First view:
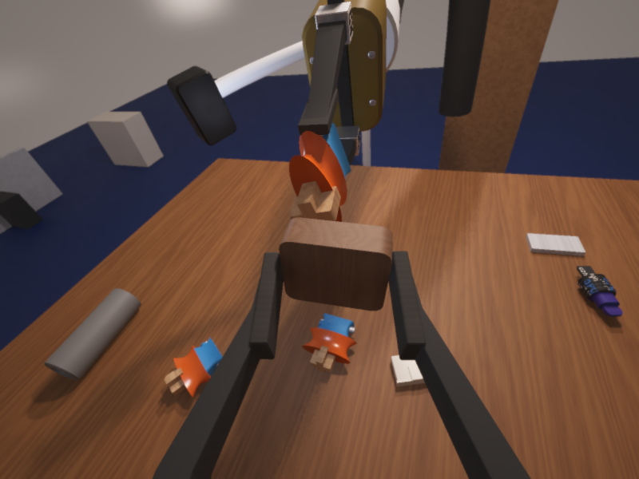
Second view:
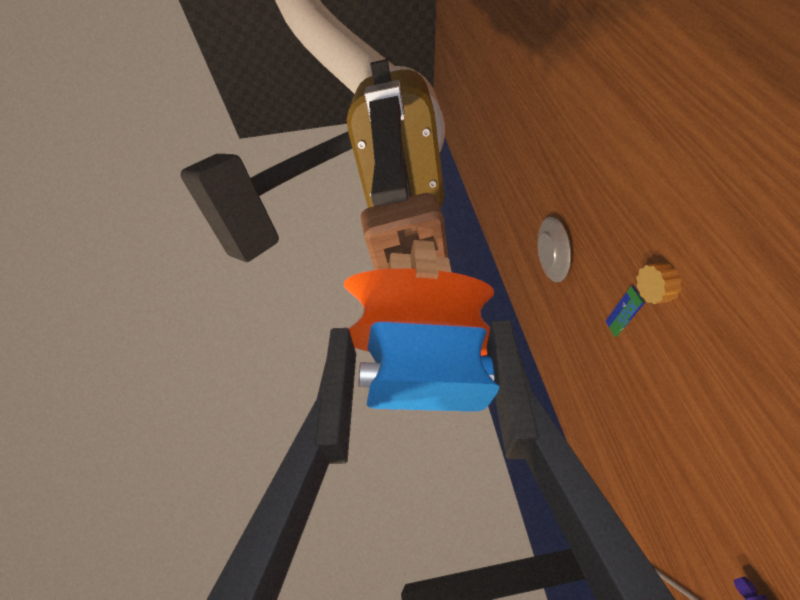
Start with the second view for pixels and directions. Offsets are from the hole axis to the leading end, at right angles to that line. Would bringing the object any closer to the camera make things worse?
Yes
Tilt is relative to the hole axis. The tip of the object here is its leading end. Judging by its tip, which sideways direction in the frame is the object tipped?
Right
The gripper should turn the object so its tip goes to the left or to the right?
So the tip goes to the left.
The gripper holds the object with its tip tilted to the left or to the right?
The tip is tilted to the right.
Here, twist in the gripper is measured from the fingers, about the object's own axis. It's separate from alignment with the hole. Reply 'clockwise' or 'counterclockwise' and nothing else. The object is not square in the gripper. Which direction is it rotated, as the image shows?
clockwise
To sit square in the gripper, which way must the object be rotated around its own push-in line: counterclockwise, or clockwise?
It must be rotated counterclockwise, by 12 degrees.
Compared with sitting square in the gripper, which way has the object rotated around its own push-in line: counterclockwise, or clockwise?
It has rotated clockwise, by 12 degrees.
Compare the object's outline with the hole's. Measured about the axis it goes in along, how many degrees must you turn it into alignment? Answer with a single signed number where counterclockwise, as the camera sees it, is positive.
+19 degrees
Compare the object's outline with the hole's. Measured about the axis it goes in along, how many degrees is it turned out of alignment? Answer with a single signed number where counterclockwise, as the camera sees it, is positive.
-19 degrees
